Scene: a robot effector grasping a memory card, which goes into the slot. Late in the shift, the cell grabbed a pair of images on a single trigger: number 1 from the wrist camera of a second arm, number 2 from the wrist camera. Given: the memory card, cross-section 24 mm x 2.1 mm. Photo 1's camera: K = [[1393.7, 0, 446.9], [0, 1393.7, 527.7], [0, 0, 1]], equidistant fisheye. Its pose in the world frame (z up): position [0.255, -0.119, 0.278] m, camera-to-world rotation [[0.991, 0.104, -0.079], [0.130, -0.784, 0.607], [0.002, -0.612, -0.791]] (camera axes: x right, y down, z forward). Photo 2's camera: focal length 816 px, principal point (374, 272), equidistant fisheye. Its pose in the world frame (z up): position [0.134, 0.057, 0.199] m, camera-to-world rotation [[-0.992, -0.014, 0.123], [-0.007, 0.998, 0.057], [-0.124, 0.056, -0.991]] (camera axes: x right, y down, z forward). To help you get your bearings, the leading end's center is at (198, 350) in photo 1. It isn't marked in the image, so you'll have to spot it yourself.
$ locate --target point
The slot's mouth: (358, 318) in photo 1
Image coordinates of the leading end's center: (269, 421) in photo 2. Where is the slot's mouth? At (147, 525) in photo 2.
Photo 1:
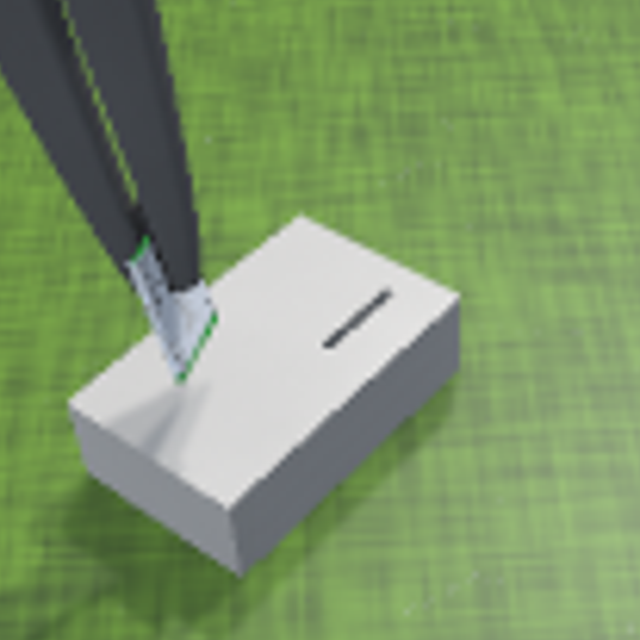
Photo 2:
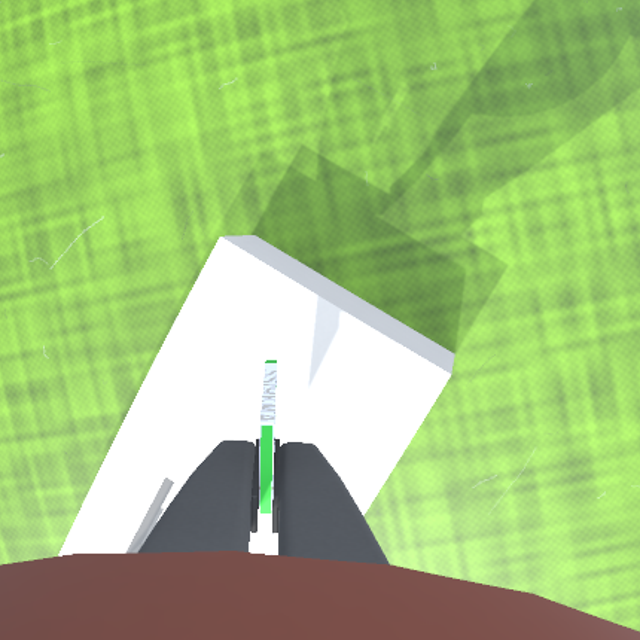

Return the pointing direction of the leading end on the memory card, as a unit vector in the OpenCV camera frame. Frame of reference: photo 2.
[-0.10, -0.18, 0.98]

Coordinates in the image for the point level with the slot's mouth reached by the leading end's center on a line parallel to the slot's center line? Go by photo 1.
(205, 391)

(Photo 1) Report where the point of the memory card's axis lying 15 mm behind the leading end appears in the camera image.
(177, 296)

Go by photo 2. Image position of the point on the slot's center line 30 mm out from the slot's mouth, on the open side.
(86, 579)

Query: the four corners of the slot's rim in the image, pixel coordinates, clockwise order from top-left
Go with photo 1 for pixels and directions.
(320, 344), (386, 288), (395, 293), (330, 349)

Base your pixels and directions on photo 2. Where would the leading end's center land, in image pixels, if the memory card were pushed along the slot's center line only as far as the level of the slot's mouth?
(286, 406)

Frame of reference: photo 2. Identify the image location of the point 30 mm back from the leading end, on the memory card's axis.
(266, 493)

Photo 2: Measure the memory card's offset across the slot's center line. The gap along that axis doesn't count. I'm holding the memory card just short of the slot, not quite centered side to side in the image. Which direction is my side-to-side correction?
Leftward.

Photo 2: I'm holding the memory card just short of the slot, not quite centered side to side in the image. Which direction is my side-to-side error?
Rightward.

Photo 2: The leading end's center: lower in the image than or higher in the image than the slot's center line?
higher

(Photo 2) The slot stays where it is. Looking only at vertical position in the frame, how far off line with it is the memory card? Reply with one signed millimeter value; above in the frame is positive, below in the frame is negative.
+28.0 mm

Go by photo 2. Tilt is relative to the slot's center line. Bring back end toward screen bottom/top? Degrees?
Toward screen top, 7°

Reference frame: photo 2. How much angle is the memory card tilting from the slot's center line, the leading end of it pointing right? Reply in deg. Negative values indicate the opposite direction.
-13

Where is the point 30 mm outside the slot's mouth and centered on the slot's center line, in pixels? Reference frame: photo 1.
(353, 223)

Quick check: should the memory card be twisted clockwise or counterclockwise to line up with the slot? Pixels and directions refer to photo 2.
clockwise

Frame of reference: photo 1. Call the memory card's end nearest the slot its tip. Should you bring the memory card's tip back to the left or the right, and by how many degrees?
The left, 10°
